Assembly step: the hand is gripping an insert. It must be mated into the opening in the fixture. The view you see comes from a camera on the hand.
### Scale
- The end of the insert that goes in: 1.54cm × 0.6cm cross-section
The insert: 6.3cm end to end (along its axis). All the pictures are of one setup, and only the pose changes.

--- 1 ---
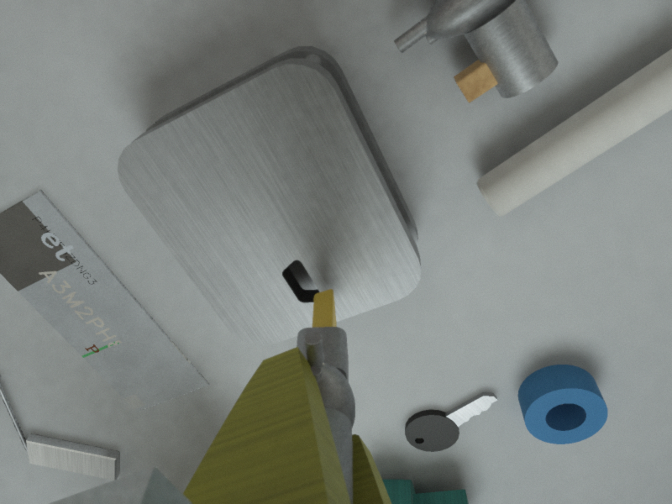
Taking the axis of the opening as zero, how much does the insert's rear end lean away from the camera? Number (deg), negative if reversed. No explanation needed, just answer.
7

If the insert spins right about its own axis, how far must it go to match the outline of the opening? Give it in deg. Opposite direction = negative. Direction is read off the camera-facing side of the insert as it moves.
-24

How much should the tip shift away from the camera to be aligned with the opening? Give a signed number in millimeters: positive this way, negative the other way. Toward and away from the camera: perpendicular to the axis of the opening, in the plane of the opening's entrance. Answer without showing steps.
-0.5

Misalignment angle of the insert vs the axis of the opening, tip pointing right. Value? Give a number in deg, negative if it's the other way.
-5

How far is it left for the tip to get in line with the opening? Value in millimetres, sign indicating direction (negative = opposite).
8.8

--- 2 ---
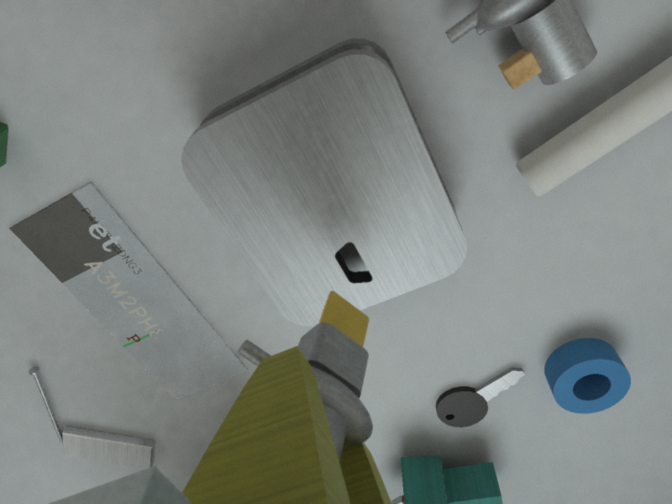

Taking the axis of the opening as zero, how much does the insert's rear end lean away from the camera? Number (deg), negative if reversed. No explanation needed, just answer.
5

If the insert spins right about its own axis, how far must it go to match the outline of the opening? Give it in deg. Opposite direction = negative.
24

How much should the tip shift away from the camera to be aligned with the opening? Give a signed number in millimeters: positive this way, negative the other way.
-2.9

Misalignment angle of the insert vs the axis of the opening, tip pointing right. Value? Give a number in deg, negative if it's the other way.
10

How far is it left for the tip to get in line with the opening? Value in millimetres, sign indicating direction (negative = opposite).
-2.1

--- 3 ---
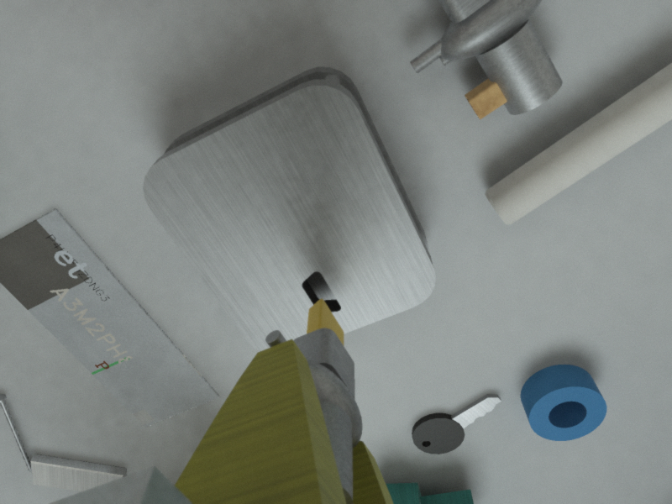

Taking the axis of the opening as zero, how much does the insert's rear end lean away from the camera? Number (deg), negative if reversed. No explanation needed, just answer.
1

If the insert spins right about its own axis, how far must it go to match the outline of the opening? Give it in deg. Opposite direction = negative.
0

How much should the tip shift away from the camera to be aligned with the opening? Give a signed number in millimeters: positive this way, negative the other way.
-0.6

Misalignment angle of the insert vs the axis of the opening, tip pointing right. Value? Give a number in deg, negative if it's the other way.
0

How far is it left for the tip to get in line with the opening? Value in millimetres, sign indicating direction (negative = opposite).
2.1

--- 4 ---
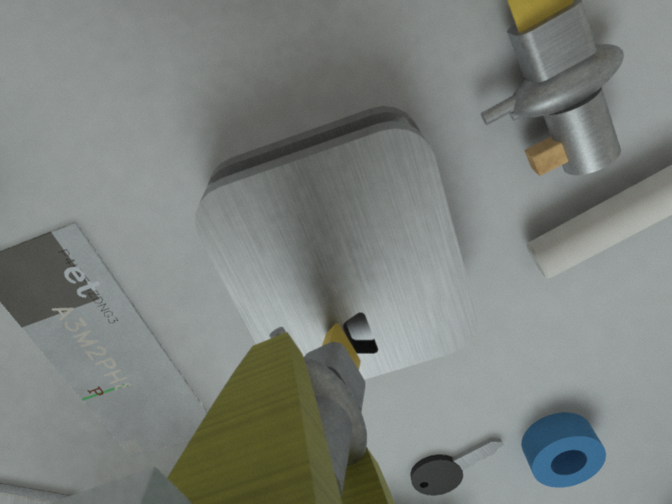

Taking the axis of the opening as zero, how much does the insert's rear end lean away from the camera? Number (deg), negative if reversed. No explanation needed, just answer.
-12

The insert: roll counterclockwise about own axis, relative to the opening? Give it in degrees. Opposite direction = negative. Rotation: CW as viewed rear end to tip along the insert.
11

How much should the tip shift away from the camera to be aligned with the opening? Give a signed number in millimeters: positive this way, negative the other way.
-1.5

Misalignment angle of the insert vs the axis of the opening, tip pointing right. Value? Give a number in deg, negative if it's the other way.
9

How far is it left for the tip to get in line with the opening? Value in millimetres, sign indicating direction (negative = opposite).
-6.1

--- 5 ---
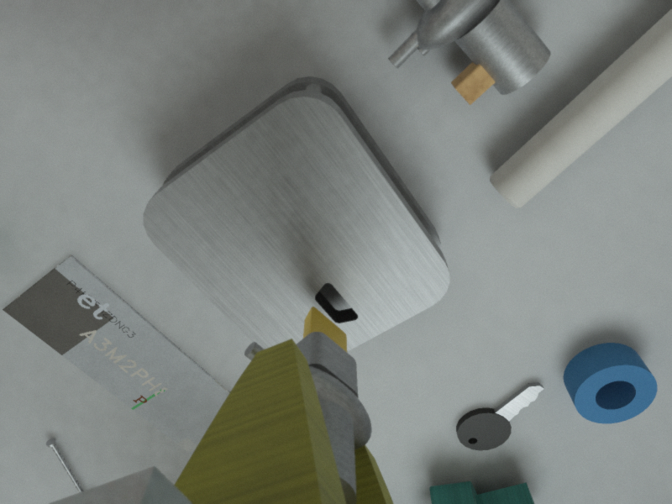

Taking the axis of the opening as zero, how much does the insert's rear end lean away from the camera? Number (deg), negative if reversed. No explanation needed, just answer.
-3

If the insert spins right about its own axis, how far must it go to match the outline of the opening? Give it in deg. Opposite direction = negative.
9

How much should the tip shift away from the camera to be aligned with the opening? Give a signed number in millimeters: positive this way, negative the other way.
-2.1

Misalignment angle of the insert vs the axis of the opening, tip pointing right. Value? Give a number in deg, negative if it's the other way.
-1

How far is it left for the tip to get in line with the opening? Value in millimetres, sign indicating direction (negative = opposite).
-3.3
